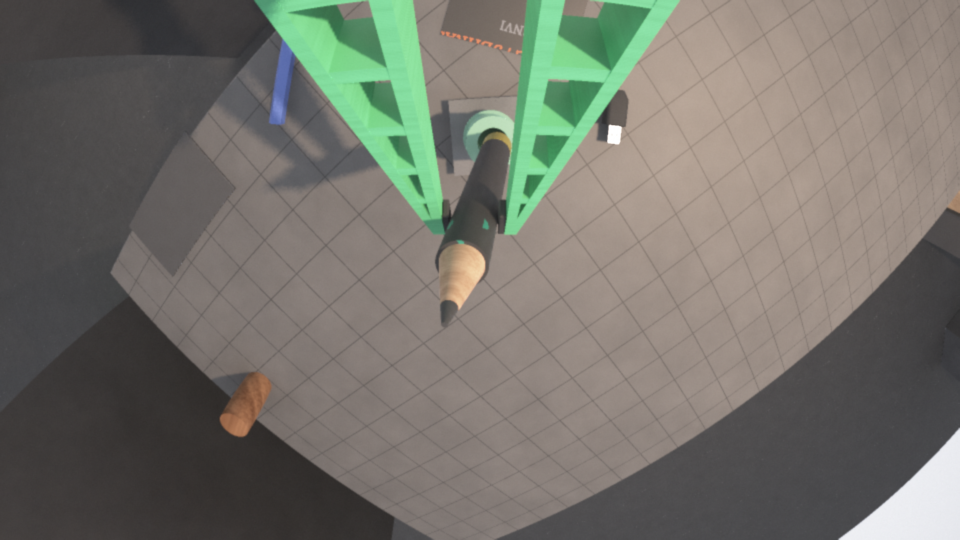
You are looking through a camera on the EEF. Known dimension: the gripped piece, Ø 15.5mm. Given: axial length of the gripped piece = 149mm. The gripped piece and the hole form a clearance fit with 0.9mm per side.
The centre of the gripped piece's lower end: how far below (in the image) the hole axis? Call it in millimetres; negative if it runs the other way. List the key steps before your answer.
Leading end at (497, 145), hole at (493, 143)
Gap along the axis ≈ 5.2 mm
Pushed straight in, it lands at (496, 144)
Its miss has a component of 1.2 px down in the image
Scale that way ≈ 1.77 px/mm
Offset = 1.2 / 1.77 = 0.7 mm
=> 0.7
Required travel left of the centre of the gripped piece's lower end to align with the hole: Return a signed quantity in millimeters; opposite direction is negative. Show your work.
Leading end at (497, 145), hole at (493, 143)
Gap along the axis ≈ 5.2 mm
Pushed straight in, it lands at (496, 144)
Its miss has a component of 3.6 px right
Scale that way ≈ 1.81 px/mm
Offset = 3.6 / 1.81 = 2.0 mm
=> 2.0
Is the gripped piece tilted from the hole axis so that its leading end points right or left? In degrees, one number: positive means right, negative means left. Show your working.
Leading end at (497, 145)
50 mm back along its center line: (488, 176)
If it were straight, that would be at (504, 159)
The difference has a component of 16.2 px left
At about 2.32 px/mm, that's 16.2 / 2.32 = 7.0 mm
Its tail end leans asin(7.0 / 50) = 8° that way, so its leading end points right
=> 8
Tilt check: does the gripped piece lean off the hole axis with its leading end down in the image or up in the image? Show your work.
Leading end at (497, 145)
50 mm back along its center line: (488, 176)
If it were straight, that would be at (504, 159)
The difference has a component of 17.2 px down in the image
At about 2.27 px/mm, that's 17.2 / 2.27 = 7.6 mm
Its tail end leans asin(7.6 / 50) = 9° that way, so its leading end points up in the image
=> Up
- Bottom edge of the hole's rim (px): (493, 158)
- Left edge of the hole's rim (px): (477, 143)
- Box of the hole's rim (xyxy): [477, 127, 508, 158]
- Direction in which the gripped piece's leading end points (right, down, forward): [0.12, -0.54, 0.83]
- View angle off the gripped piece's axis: 16 deg
